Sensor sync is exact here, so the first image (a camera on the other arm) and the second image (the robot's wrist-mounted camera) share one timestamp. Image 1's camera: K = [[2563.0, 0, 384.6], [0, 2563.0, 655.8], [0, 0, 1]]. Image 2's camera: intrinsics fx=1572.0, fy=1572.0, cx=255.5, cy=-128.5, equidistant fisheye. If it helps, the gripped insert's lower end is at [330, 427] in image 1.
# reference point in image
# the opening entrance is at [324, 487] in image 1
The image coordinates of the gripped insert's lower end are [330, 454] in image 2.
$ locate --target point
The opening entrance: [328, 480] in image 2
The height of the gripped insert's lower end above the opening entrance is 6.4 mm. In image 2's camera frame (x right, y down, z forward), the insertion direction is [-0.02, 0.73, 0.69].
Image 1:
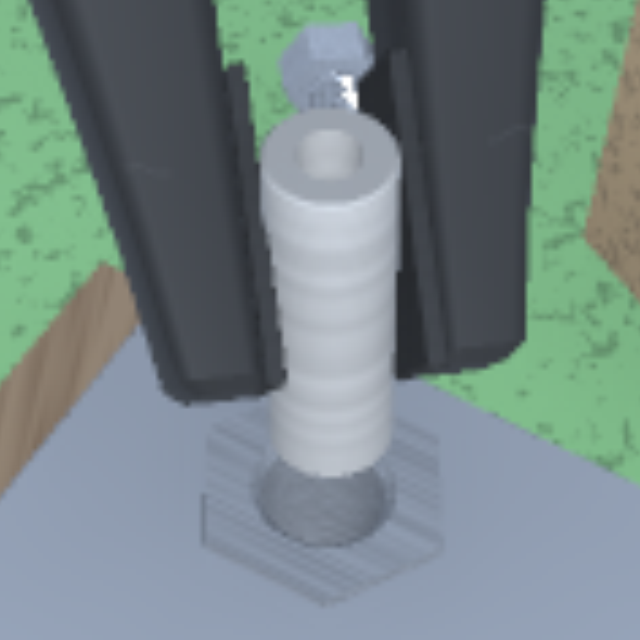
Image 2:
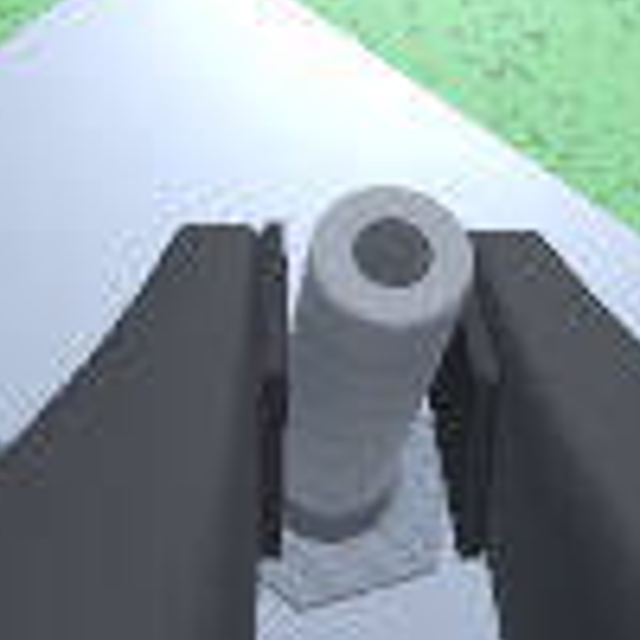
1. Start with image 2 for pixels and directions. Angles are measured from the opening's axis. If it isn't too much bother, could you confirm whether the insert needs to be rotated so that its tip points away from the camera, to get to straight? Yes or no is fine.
No
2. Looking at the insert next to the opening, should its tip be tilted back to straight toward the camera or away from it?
Its tip should be tilted back toward the camera.
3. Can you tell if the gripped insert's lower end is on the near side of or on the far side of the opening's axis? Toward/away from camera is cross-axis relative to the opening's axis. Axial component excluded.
Near side
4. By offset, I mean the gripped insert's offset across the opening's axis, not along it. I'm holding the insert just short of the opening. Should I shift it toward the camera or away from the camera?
I should shift it away from the camera.
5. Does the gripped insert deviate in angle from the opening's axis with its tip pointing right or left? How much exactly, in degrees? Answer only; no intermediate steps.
Left, 4 deg
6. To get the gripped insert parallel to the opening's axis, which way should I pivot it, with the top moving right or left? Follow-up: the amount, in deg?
Left, 4 deg
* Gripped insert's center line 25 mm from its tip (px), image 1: [329, 193]
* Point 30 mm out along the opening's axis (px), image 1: [354, 224]
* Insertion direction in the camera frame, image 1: [-0.09, 0.53, 0.84]
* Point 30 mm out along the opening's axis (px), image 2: [356, 269]
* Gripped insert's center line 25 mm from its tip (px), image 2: [383, 284]
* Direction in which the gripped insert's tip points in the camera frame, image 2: [-0.08, 0.70, 0.71]
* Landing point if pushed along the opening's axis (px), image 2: [325, 490]
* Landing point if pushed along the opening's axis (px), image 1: [324, 477]
